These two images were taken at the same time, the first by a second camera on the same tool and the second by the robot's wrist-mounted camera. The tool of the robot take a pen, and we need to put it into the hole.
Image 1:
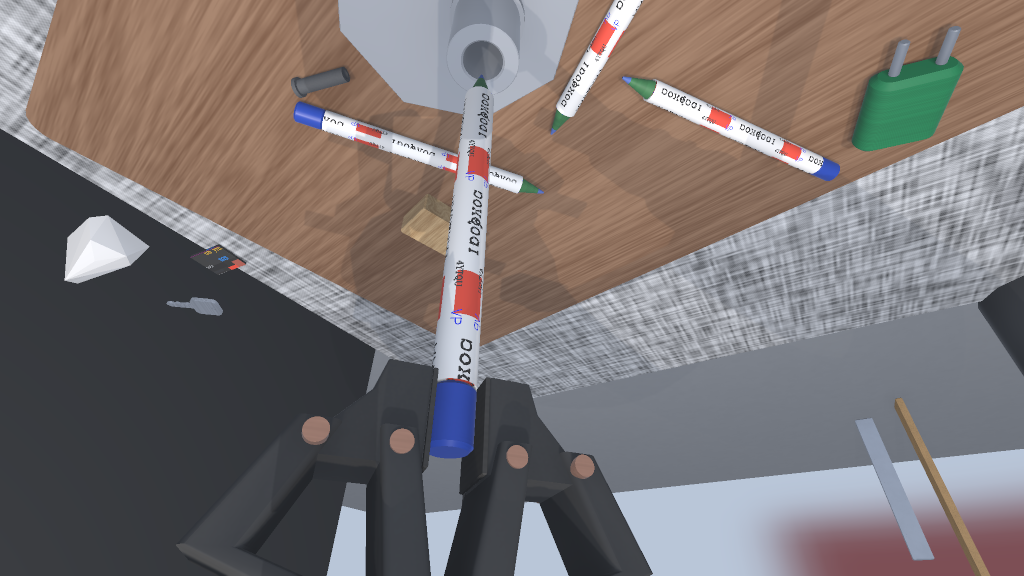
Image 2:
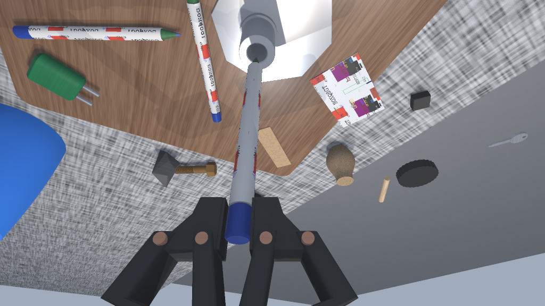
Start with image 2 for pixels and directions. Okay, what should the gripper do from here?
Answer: It's lined up and straight, so guide it straight in.
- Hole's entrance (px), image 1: (482,62)
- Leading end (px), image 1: (481,75)
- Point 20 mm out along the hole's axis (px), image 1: (479,90)
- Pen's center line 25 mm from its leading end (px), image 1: (478,113)
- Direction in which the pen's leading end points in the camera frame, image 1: [0.01, -0.81, 0.58]
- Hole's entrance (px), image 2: (257,53)
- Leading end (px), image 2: (256,57)
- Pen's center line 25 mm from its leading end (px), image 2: (254,75)
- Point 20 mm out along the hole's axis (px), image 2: (256,66)
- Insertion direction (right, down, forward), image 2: [0.00, -0.75, 0.66]
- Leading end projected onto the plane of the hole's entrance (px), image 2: (256,52)
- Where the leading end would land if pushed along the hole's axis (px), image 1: (482,64)
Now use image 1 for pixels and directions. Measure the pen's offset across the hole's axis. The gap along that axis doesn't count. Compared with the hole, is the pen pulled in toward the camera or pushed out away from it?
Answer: Pushed out
